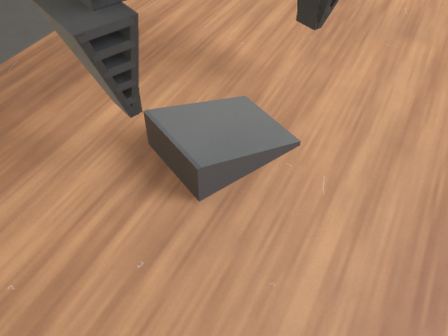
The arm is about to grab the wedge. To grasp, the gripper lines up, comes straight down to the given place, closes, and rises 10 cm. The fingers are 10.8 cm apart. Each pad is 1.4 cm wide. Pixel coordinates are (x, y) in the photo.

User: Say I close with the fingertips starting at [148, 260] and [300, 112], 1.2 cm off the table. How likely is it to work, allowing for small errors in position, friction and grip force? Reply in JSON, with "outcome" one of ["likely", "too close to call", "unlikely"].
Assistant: {"outcome": "unlikely"}
